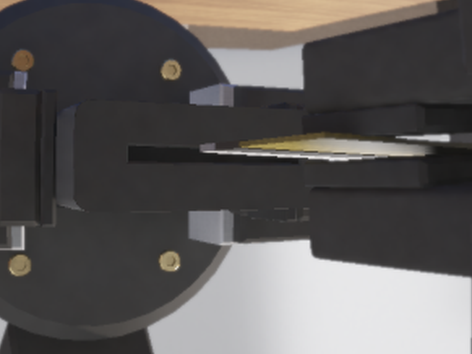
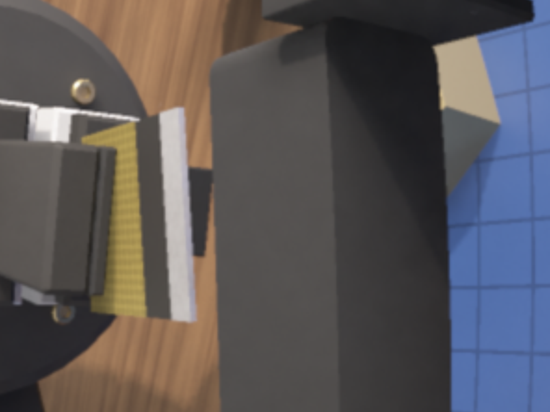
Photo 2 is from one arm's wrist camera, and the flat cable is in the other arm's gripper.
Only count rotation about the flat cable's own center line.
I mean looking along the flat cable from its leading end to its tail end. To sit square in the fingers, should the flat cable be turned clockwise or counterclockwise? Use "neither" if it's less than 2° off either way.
clockwise
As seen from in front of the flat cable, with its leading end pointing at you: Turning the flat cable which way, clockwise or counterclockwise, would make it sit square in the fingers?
clockwise
